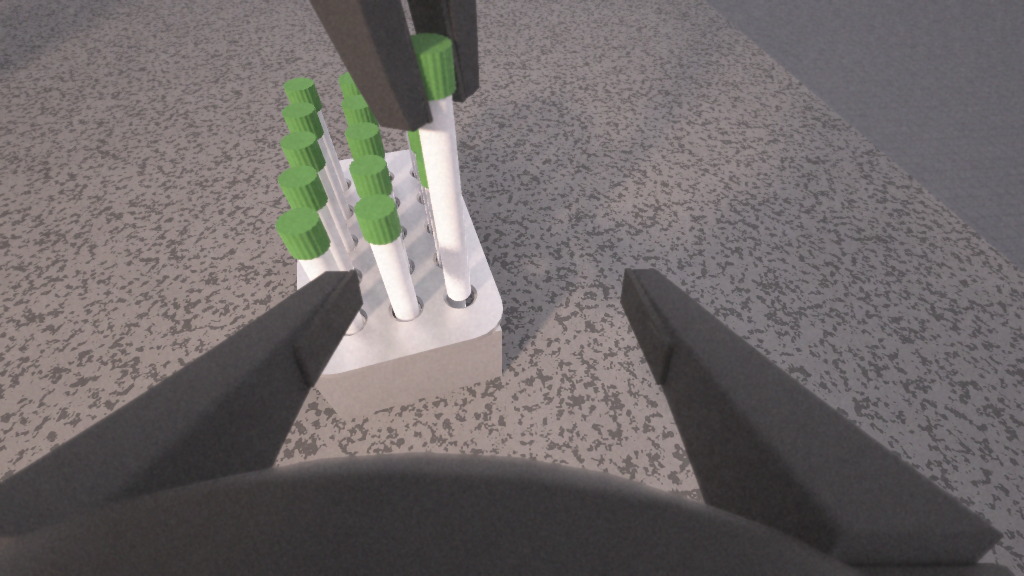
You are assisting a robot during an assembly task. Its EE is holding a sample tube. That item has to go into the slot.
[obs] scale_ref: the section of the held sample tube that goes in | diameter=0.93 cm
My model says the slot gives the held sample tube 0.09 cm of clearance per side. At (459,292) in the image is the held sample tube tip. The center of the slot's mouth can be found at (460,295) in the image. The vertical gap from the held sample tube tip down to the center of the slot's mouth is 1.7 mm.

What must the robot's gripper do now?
It's lined up and straight, so slide it straight in.
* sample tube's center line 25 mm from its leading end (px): (453,247)
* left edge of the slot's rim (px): (446,296)
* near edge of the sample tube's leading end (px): (460,300)
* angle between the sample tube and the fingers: 12°
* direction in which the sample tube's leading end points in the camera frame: [-0.01, 0.63, 0.78]
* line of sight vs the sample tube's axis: 39°
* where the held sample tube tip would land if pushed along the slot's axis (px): (459,295)
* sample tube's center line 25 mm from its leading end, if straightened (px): (453,247)
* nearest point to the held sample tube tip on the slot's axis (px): (459,292)
